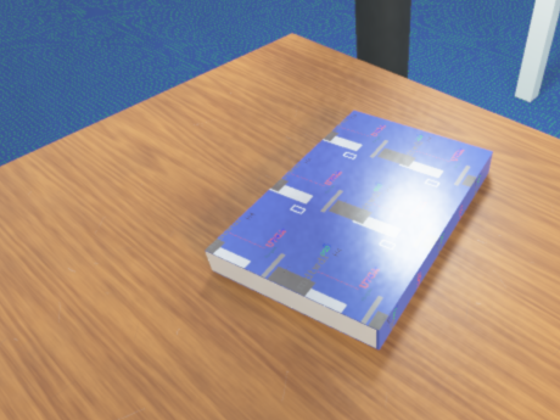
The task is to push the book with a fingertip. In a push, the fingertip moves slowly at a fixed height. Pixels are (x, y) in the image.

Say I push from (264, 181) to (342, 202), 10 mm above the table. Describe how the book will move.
It slides along with almost no turn.
